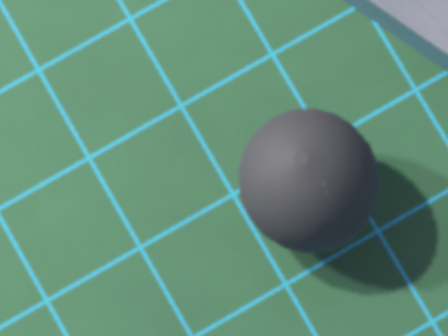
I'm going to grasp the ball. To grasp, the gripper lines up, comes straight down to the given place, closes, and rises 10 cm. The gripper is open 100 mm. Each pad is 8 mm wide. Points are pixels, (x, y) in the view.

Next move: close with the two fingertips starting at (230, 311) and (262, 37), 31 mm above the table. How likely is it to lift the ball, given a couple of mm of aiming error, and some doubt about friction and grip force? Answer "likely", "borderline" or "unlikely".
unlikely
